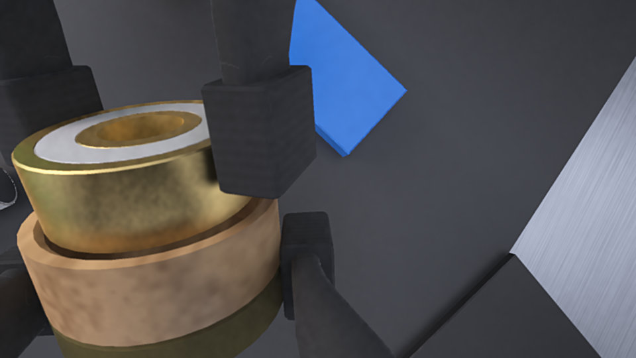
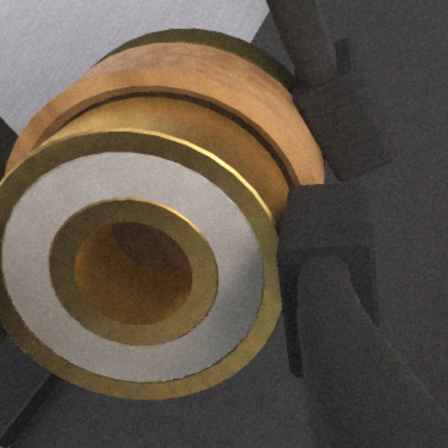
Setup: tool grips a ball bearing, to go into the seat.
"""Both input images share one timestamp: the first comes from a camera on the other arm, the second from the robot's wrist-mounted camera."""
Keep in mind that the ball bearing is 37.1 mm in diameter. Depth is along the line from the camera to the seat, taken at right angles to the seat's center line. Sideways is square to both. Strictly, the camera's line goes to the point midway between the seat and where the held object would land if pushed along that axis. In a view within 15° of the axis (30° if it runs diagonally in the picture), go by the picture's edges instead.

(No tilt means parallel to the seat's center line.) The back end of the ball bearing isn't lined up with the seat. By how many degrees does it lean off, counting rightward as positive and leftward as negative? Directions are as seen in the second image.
-2°
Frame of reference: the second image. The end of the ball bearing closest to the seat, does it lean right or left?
It leans right.
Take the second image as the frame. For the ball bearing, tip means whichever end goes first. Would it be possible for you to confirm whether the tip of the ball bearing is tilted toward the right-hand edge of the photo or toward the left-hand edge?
It is tilted toward the right-hand edge.
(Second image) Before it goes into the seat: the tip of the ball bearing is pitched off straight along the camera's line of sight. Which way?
Away from the lens
